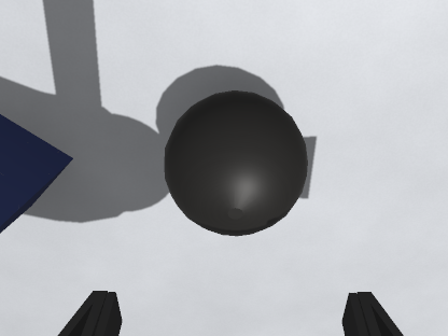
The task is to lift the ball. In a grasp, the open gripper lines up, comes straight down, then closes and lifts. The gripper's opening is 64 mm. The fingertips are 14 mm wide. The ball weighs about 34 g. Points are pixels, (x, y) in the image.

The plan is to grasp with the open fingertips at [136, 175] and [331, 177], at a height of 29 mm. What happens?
It's held firmly, and lifts cleanly.
